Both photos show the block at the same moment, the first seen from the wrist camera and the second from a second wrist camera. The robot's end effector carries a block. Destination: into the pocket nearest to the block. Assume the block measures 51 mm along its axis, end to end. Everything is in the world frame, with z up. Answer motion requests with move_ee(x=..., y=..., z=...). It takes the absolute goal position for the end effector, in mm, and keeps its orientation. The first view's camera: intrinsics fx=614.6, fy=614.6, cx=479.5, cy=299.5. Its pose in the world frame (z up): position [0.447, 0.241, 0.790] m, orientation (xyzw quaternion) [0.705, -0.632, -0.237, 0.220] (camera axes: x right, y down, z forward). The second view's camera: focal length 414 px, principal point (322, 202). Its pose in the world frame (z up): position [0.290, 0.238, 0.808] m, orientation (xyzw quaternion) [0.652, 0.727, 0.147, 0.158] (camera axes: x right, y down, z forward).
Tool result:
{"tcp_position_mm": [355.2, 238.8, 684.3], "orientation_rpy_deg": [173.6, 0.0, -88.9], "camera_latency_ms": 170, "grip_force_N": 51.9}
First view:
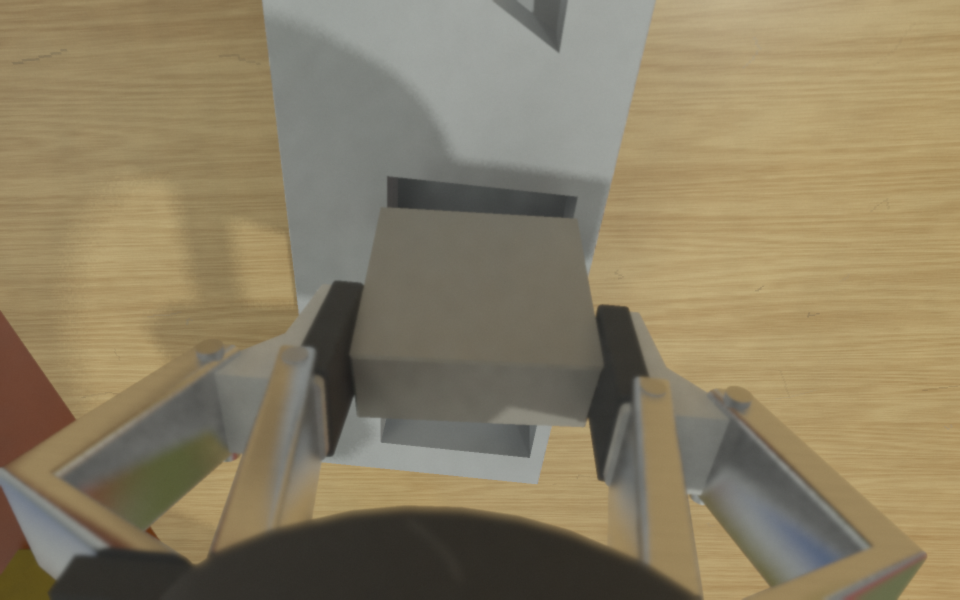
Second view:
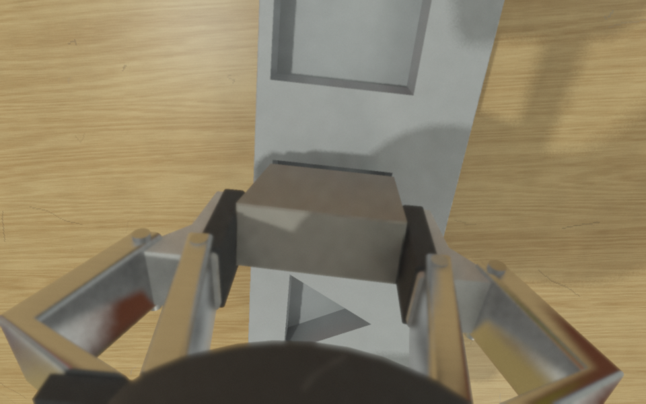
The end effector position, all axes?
[355.2, 238.8, 684.3]
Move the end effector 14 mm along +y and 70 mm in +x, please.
move_ee(x=425.2, y=252.8, z=684.3)
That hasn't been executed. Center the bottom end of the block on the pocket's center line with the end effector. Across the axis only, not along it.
move_ee(x=356.9, y=239.0, z=684.3)
